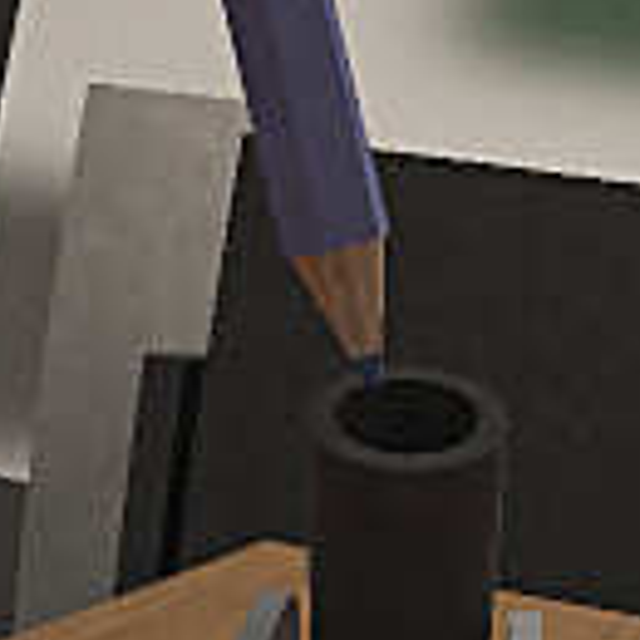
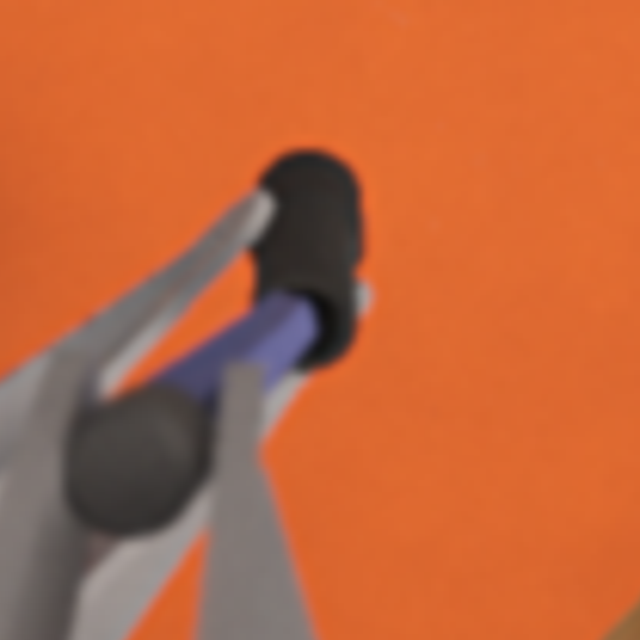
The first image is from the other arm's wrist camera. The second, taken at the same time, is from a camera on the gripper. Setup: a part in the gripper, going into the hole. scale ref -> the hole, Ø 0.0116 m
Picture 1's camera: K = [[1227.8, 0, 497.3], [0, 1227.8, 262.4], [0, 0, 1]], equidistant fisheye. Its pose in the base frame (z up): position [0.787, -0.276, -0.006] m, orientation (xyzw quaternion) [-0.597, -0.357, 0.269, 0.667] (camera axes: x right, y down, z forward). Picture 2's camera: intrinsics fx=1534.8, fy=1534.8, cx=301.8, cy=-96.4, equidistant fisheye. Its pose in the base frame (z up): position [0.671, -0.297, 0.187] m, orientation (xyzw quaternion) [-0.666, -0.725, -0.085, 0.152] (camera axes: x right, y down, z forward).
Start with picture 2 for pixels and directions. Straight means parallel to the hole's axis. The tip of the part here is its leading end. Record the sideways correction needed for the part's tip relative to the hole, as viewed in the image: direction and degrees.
Left, 4°
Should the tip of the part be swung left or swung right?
It should be swung left.
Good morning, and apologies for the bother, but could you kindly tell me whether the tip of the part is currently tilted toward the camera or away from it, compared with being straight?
Away
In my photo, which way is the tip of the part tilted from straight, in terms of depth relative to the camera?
Away from the camera
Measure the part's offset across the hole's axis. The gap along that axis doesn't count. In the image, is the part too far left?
Yes
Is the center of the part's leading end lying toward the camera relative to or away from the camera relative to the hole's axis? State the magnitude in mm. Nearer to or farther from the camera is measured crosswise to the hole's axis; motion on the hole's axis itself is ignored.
2.1 mm toward
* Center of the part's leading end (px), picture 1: (374, 387)
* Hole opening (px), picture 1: (407, 414)
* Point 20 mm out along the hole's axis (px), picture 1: (416, 171)
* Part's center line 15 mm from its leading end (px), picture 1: (327, 200)
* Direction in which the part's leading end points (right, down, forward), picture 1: [0.23, 0.96, 0.15]
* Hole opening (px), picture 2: (303, 325)
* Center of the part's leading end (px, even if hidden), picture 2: (291, 317)
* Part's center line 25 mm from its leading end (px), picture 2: (275, 332)
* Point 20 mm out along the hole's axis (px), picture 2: (300, 393)
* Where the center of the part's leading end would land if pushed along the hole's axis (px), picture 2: (291, 311)
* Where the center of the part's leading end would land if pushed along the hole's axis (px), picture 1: (374, 408)
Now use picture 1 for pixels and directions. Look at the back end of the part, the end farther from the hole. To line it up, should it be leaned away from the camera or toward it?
Toward it
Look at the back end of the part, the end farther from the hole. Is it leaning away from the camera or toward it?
Away
